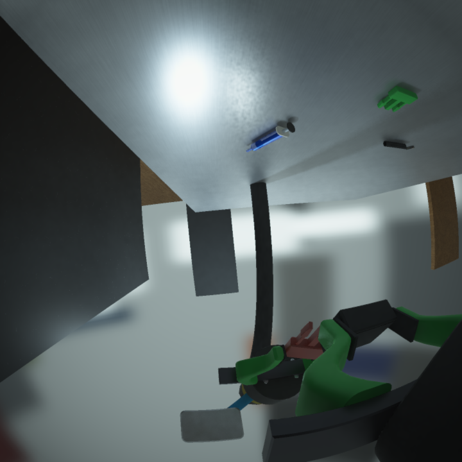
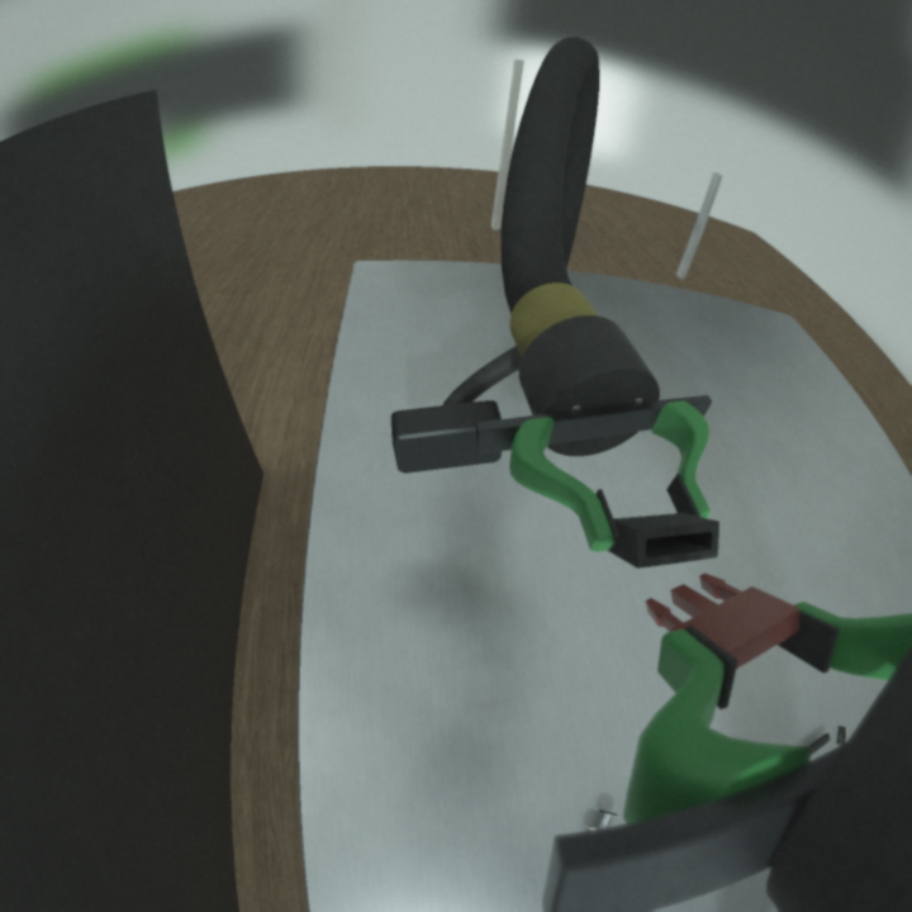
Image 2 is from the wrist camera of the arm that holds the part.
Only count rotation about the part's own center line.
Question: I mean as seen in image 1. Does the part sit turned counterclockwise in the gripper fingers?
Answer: no
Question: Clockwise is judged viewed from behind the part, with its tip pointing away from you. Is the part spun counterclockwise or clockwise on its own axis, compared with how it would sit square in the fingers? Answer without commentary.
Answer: counterclockwise
